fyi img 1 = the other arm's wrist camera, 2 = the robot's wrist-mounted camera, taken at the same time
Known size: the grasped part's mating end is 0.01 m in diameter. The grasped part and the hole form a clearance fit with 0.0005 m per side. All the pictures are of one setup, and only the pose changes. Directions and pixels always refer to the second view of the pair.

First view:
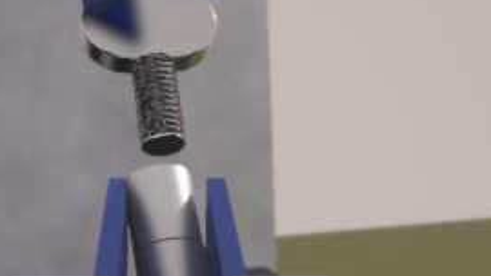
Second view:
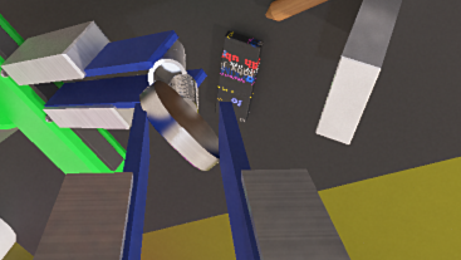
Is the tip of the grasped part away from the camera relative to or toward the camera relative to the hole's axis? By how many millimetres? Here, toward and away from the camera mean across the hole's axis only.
Away, 0.1 mm
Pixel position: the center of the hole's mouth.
[167, 77]

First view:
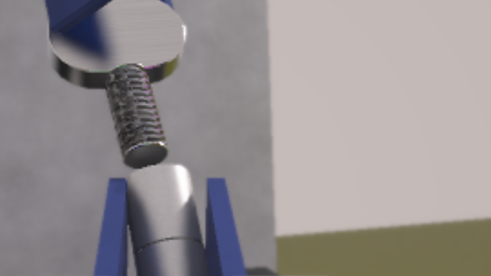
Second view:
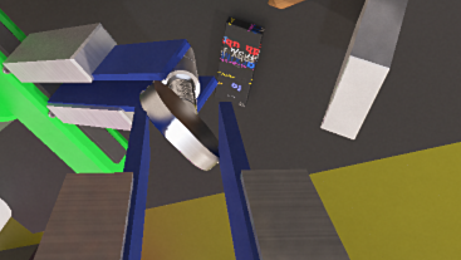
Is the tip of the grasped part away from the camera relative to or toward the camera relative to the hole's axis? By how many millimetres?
Toward, 1.4 mm
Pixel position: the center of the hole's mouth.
[180, 88]

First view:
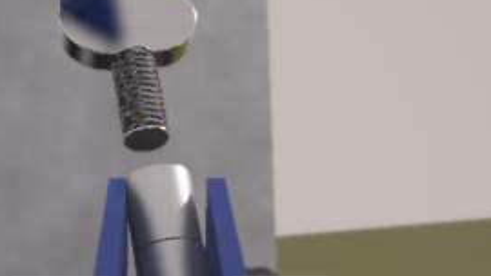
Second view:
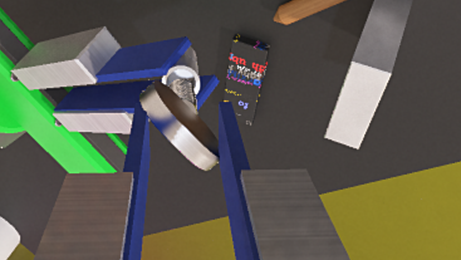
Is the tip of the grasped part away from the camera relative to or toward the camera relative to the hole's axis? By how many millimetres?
Toward, 0.5 mm
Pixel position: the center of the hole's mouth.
[180, 84]
